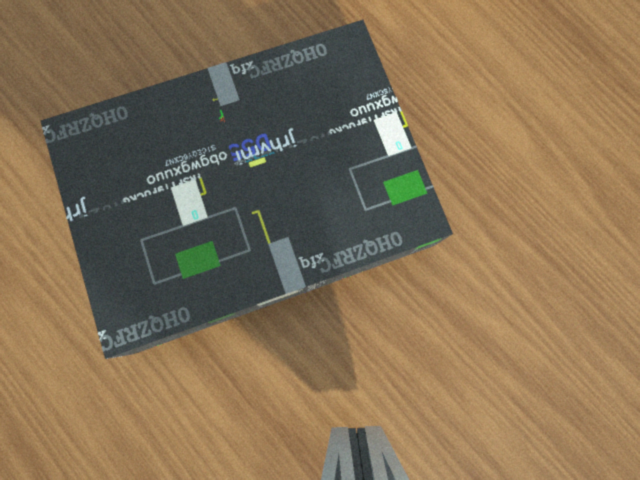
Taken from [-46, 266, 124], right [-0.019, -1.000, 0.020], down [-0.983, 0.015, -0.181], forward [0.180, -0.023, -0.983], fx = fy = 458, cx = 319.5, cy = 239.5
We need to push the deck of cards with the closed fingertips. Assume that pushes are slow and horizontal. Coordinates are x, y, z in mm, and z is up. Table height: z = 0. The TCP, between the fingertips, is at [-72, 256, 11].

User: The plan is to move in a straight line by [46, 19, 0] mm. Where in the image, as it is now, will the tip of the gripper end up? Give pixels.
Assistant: [275, 243]

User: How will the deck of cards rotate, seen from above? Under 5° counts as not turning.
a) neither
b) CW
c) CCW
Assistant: a
